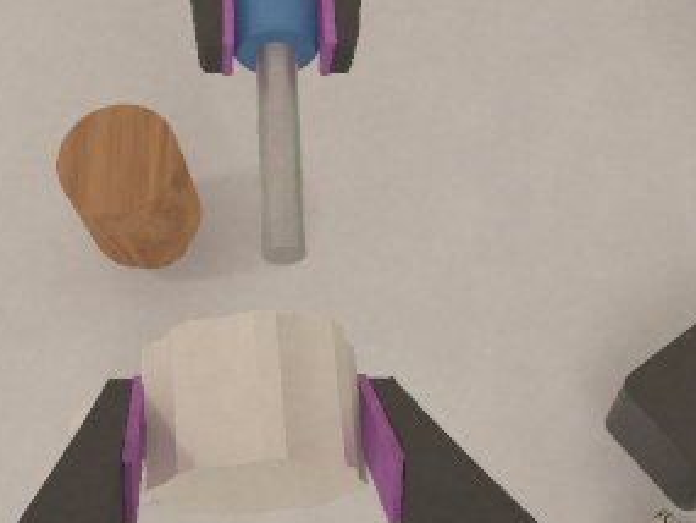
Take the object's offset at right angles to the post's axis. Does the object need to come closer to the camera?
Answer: Yes.

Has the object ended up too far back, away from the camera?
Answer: Yes

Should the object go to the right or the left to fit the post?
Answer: It should go to the right.

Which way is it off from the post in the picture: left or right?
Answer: Left

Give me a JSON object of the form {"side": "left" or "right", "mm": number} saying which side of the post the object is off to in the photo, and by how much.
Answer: {"side": "left", "mm": 5.1}

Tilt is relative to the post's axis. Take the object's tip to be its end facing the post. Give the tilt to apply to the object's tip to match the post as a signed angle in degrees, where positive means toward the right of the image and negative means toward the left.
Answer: +2°

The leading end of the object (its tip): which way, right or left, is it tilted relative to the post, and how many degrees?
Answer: Left, 2°

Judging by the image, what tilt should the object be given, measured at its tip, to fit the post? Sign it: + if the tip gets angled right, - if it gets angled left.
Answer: 2°
